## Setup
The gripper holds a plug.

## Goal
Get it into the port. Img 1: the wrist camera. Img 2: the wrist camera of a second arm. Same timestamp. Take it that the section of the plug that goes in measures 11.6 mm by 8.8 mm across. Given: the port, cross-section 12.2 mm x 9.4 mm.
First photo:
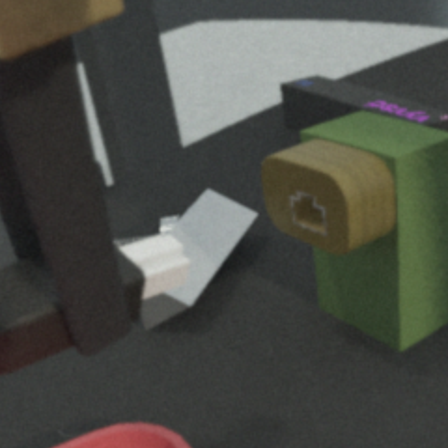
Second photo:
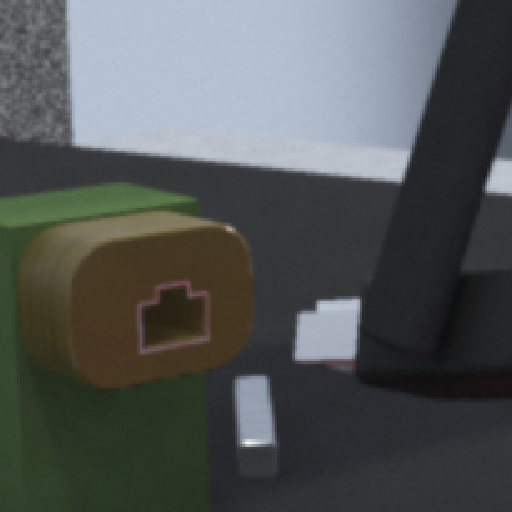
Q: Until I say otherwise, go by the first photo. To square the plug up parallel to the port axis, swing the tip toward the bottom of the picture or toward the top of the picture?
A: up
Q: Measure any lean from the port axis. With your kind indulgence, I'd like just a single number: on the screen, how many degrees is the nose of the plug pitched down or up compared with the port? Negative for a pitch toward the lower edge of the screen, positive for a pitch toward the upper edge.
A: -6°
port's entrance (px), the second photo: (174, 322)
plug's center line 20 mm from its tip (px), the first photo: (102, 283)
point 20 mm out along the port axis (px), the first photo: (248, 242)
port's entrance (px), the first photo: (308, 215)
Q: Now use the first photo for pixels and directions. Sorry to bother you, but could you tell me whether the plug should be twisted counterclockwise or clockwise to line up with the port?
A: Counterclockwise
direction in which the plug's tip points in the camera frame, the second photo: [-0.63, 0.07, 0.77]
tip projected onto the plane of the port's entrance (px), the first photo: (304, 199)
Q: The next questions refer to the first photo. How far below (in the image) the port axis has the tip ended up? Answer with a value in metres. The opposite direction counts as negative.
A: -0.004
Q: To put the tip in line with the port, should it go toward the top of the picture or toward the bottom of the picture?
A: down
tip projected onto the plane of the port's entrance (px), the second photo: (169, 295)
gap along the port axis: 0.041 m
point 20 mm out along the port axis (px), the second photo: (246, 345)
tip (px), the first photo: (173, 259)
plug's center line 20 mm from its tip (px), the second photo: (430, 338)
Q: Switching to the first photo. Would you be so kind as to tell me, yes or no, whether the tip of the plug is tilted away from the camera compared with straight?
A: Yes
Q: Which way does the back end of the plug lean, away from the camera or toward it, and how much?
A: Toward the camera, 12 degrees.
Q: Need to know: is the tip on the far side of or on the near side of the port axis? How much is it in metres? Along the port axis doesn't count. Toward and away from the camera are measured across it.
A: 0.002 m to the near side
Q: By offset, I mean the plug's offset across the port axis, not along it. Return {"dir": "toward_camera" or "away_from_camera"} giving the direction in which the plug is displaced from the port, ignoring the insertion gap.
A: {"dir": "toward_camera"}
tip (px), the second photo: (325, 343)
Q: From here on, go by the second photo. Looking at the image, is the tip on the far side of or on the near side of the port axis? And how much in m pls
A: 0.002 m to the near side
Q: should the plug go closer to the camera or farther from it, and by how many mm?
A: farther from the camera, 2 mm
